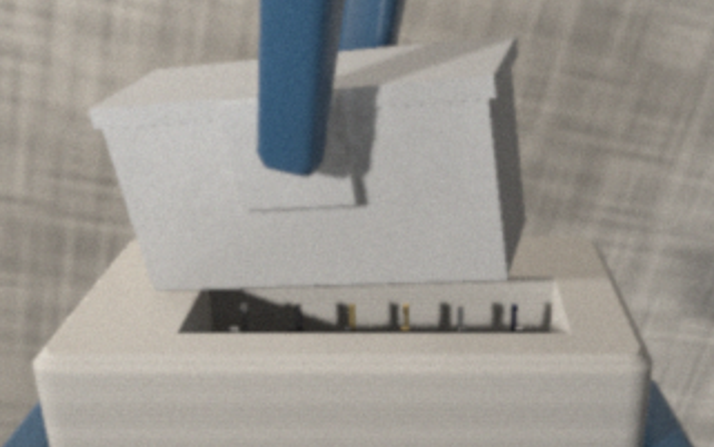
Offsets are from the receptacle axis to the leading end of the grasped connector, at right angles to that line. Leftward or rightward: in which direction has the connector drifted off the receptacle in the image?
Leftward

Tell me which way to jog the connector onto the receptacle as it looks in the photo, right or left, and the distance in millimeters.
Right, 4 millimeters

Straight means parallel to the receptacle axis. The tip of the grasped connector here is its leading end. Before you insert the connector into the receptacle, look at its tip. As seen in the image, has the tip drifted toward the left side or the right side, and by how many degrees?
The right side, 8 degrees

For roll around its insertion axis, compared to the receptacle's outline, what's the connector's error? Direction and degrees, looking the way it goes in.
Clockwise 13°

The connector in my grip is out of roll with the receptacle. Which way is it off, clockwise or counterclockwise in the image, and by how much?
Clockwise, by 13°.

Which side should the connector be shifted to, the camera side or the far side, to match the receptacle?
The camera side, 5 mm.

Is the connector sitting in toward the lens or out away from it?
out

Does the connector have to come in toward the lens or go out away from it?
in

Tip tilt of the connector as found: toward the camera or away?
As found, the tip is tilted 3° away from the camera.

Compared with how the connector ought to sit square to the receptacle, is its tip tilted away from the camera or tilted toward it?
Away from the camera
